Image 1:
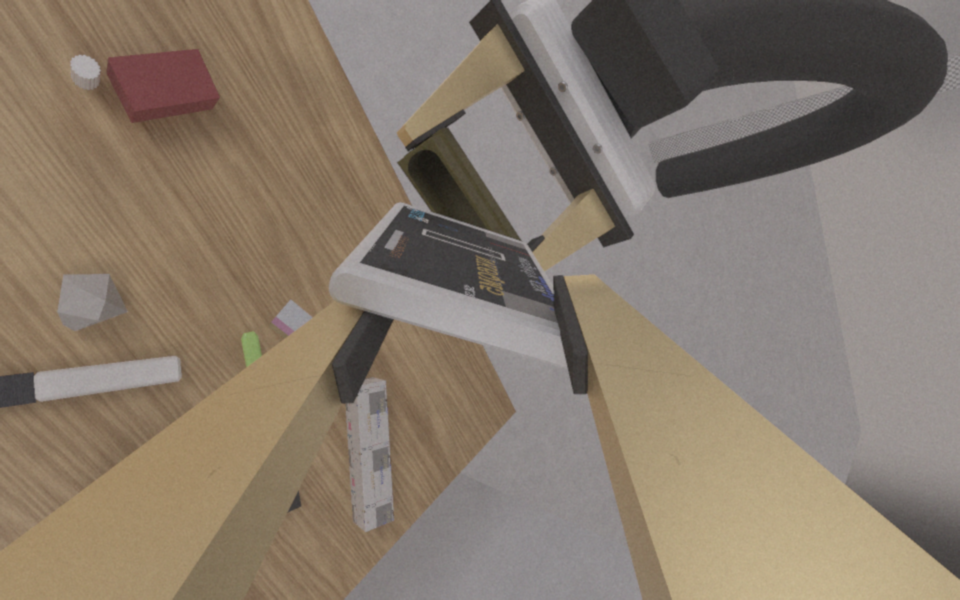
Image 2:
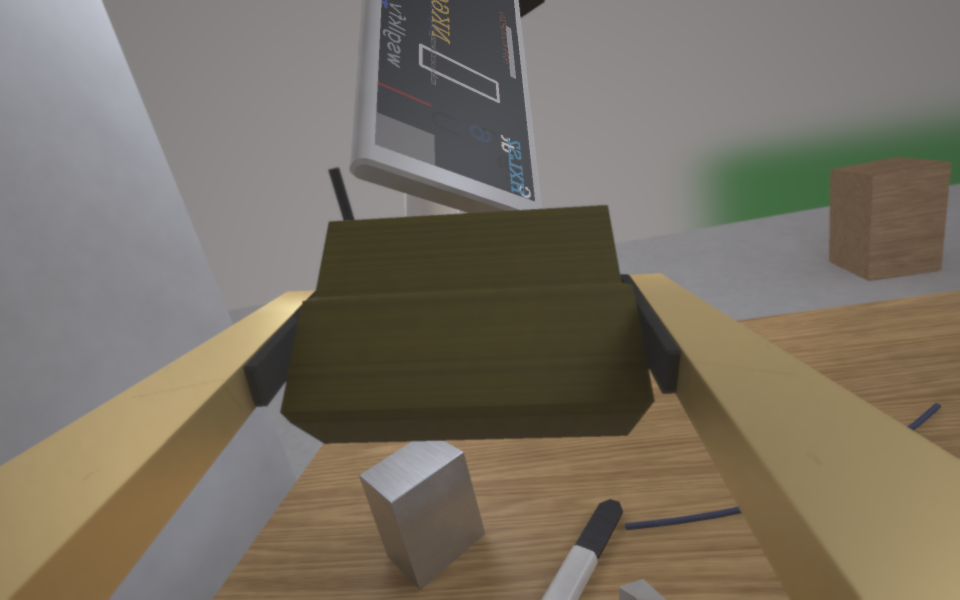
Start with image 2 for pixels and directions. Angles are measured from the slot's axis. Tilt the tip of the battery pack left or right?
Left
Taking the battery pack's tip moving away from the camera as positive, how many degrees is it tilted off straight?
7°
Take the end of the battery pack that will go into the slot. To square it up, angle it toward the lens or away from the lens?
Toward the lens
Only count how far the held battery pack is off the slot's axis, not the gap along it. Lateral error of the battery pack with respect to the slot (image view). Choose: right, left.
Left
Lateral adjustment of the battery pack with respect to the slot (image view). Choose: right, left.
Right
